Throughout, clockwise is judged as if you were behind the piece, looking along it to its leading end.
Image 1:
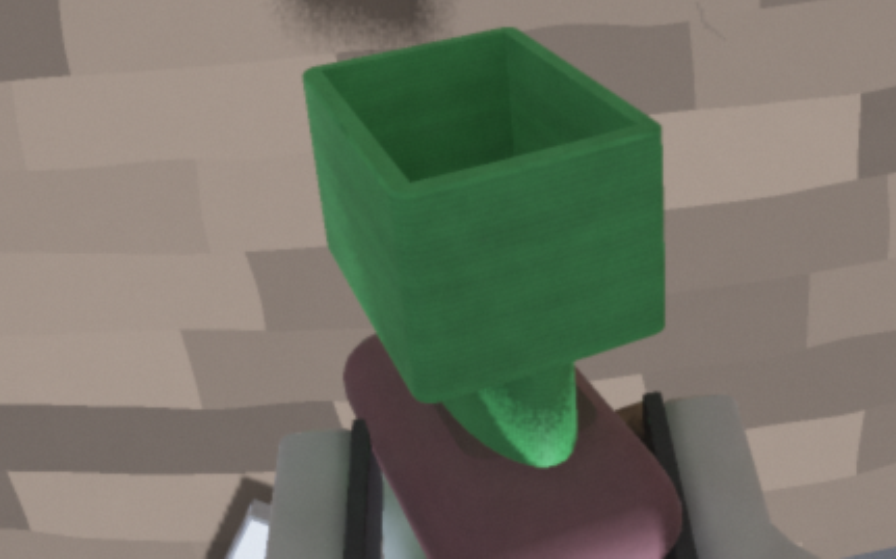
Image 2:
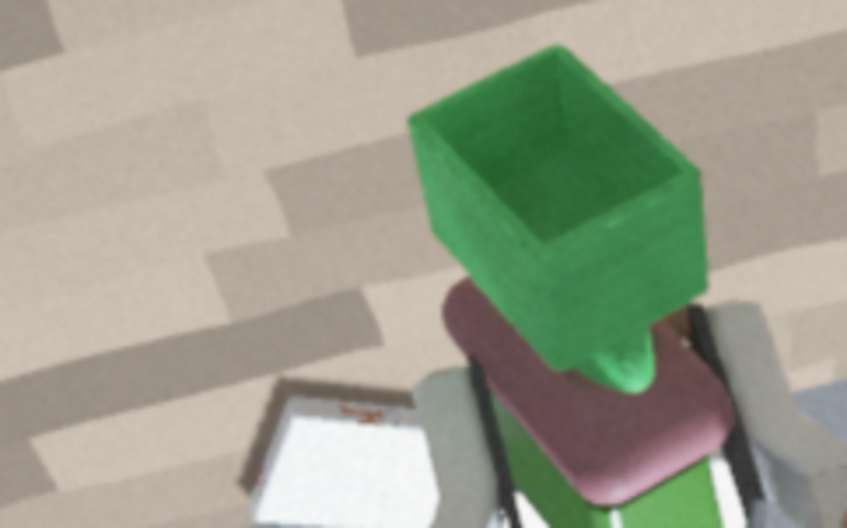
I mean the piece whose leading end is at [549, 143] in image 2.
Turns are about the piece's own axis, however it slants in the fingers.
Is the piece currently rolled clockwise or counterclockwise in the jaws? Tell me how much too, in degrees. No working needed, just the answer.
clockwise, 19.5°
